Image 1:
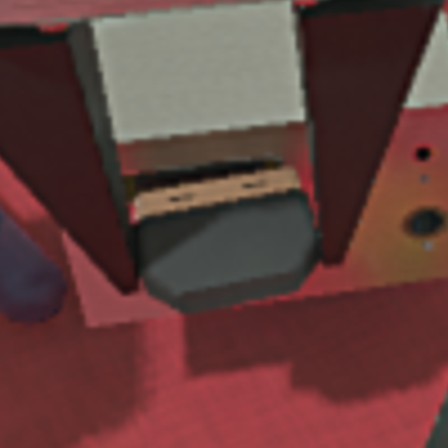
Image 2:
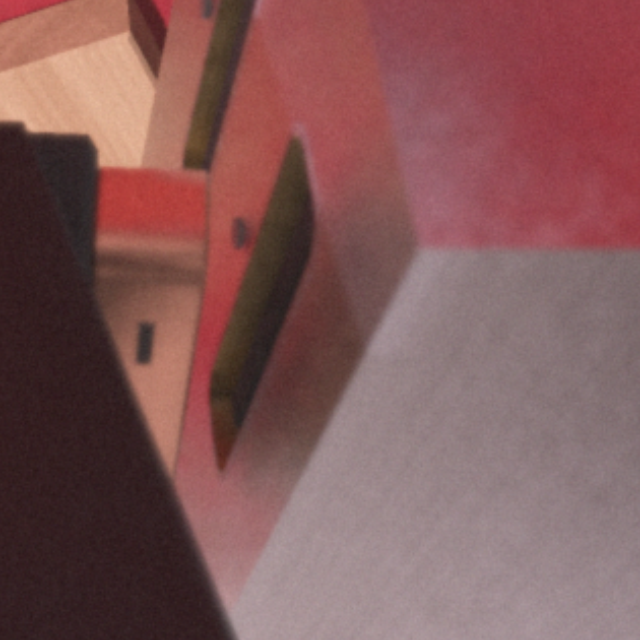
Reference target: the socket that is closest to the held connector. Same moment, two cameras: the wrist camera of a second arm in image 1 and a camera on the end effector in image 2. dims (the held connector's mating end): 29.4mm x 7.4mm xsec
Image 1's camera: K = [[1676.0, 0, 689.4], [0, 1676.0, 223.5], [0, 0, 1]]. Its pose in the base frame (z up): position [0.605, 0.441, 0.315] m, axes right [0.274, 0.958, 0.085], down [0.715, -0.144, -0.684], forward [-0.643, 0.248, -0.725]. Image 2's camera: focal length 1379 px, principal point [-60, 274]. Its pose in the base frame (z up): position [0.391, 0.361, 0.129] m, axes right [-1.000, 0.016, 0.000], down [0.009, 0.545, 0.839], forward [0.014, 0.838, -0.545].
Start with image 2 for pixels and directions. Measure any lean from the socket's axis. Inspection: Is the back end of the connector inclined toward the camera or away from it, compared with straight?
The back end is inclined 7.1° away from the camera.
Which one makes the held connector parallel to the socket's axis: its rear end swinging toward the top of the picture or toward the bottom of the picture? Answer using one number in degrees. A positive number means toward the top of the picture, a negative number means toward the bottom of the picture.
-3.5
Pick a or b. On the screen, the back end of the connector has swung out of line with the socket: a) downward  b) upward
b
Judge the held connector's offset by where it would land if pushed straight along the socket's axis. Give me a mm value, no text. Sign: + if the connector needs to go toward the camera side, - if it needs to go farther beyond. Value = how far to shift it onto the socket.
2.5
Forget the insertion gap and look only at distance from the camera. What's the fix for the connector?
Move it toward the camera.
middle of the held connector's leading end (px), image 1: [217, 191]
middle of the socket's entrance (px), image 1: [200, 180]
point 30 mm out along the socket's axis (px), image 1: [212, 300]
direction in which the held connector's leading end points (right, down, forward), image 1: [-0.32, -0.78, 0.54]
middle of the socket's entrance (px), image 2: [254, 323]
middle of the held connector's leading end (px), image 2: [189, 348]
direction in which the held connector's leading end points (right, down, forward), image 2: [0.99, 0.06, -0.13]
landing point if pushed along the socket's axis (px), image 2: [245, 348]
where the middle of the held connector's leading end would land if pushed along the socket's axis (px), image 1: [216, 178]
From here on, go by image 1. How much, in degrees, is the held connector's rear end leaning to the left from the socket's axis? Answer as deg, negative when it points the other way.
-4.7
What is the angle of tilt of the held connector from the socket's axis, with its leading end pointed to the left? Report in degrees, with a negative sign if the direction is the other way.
4.7
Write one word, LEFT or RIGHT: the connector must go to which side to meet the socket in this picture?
LEFT
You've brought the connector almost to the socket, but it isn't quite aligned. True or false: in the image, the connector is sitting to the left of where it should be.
False
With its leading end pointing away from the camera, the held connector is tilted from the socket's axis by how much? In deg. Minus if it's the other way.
-6.5
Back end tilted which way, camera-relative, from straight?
Away from the camera.
